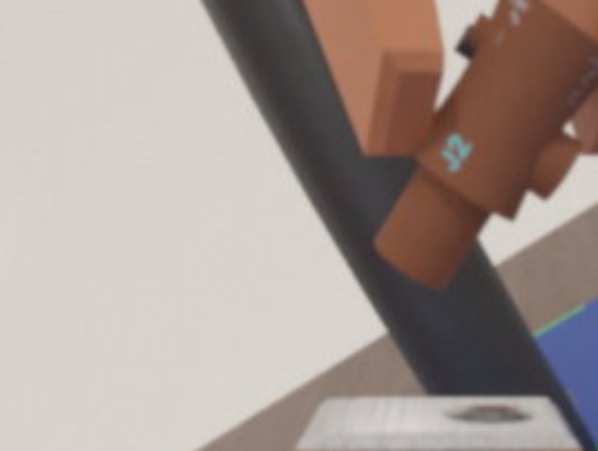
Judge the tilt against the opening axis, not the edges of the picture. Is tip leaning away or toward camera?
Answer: away
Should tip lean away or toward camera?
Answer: toward
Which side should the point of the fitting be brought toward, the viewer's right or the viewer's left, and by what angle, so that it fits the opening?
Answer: The viewer's right, 33°
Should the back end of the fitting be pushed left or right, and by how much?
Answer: Left, 33°
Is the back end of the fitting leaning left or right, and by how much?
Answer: Right, 33°
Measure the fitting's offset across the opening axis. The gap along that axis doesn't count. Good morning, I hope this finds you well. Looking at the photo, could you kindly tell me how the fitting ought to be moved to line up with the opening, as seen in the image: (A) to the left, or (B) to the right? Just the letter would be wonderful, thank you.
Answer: B
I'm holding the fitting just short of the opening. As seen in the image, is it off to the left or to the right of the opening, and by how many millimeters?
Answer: To the left, 11.2 mm
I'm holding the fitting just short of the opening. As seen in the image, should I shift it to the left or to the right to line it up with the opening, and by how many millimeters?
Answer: To the right, 11.2 mm
